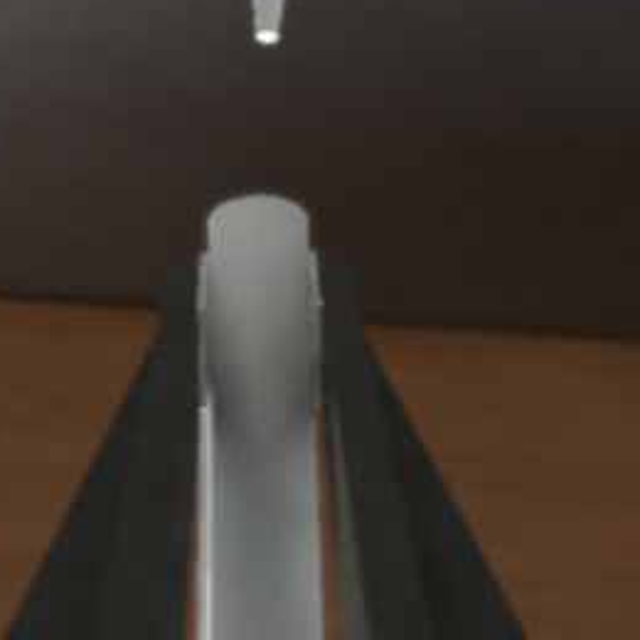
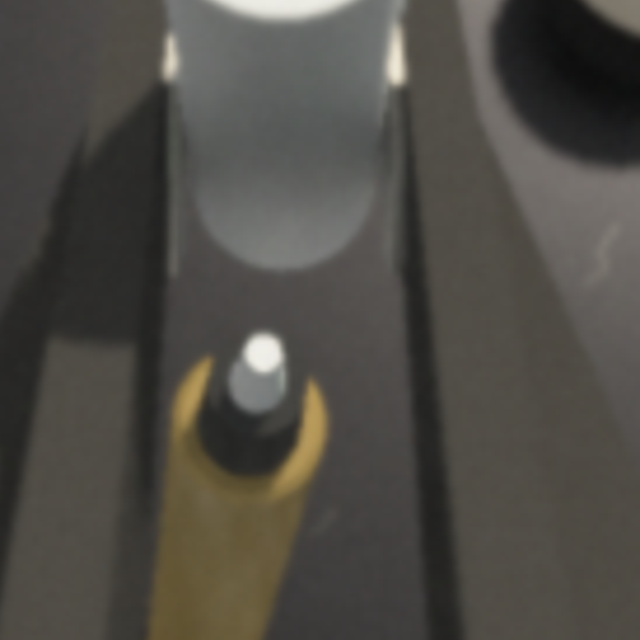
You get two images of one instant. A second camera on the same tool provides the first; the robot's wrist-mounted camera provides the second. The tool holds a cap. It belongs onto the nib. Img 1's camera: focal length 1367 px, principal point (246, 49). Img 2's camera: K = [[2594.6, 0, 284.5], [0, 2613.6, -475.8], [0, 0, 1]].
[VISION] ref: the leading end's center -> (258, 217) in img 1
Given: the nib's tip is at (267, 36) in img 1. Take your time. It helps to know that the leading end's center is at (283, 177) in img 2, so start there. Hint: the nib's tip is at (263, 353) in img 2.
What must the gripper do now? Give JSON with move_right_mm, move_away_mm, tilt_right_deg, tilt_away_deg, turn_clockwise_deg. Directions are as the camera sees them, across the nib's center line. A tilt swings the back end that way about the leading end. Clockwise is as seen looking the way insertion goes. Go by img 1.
{"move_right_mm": -0.1, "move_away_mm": -4.7, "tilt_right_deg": -4, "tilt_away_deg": 6, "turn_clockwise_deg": 0}
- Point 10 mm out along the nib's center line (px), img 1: (262, 118)
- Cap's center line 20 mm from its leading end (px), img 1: (261, 398)
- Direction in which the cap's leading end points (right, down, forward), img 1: [-0.01, -0.84, 0.55]
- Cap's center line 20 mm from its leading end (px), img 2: (283, 87)
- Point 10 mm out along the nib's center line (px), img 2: (273, 307)
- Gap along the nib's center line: 19 mm
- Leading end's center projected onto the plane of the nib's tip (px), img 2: (263, 277)
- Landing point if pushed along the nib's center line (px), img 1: (267, 56)
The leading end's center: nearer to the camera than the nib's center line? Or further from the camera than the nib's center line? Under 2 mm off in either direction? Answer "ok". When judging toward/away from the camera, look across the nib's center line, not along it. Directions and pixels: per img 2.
Further
